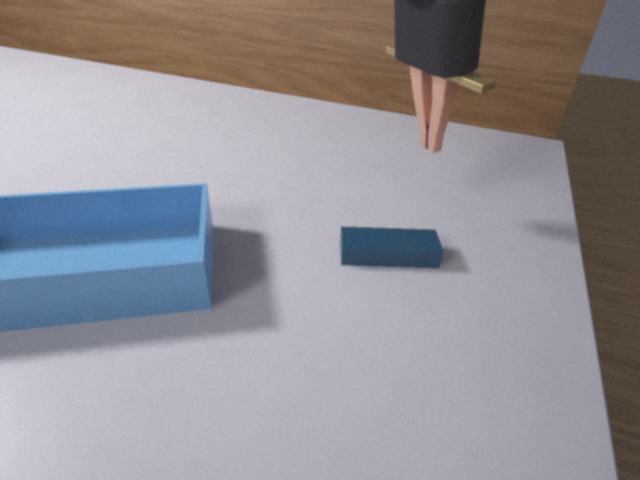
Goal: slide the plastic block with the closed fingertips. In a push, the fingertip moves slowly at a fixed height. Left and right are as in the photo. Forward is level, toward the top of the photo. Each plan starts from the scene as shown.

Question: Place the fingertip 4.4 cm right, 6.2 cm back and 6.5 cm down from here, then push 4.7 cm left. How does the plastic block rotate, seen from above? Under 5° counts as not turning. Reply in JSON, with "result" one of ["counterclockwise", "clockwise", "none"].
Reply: {"result": "none"}

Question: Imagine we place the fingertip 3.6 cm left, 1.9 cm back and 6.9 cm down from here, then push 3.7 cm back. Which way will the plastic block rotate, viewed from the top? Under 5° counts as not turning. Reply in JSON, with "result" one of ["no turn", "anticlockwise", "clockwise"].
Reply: {"result": "no turn"}

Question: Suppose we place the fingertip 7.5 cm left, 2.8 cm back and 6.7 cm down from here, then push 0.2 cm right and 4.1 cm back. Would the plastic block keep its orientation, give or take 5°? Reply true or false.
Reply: false

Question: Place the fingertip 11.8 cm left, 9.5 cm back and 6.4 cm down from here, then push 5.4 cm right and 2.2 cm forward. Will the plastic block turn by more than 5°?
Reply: No.

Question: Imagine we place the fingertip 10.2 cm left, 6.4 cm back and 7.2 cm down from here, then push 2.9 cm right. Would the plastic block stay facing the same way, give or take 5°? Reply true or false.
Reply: true

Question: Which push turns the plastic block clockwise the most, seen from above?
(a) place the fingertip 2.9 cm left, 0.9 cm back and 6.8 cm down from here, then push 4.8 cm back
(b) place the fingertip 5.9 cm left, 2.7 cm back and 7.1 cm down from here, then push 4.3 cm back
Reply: (a)

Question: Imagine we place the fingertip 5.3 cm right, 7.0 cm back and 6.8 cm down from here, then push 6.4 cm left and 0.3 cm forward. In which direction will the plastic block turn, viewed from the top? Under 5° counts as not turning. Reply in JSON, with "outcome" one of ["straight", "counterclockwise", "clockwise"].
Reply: {"outcome": "straight"}
